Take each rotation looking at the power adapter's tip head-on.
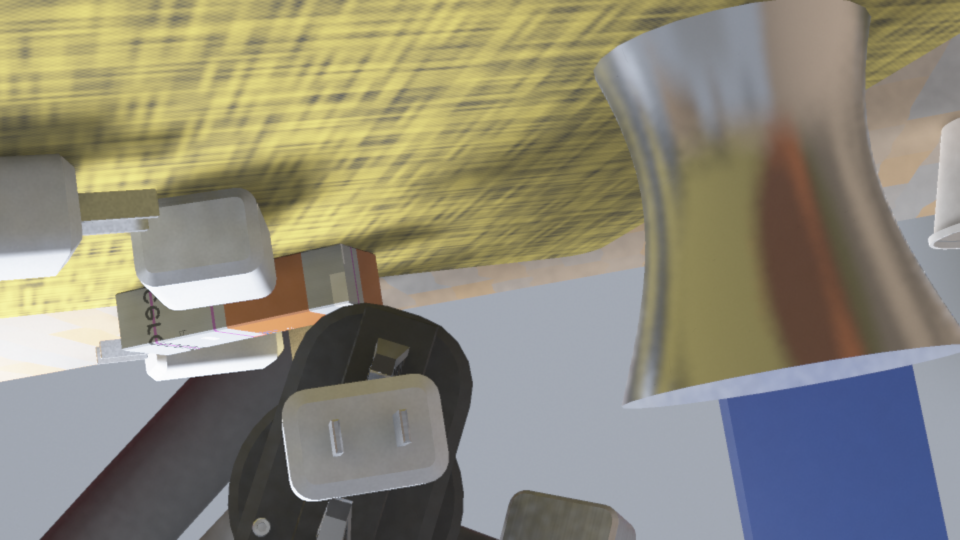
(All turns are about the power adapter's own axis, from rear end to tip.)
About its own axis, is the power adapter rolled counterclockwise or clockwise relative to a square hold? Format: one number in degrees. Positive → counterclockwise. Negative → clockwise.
26
